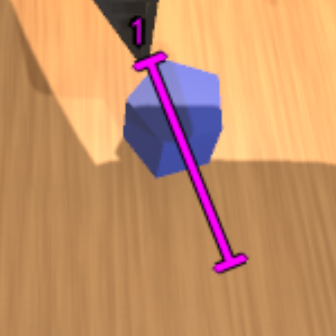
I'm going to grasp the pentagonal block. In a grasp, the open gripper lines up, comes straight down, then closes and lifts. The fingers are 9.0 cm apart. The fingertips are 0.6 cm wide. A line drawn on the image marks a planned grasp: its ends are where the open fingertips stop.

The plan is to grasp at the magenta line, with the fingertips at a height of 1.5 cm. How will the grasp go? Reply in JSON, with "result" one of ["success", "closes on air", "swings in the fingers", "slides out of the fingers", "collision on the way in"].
{"result": "success"}
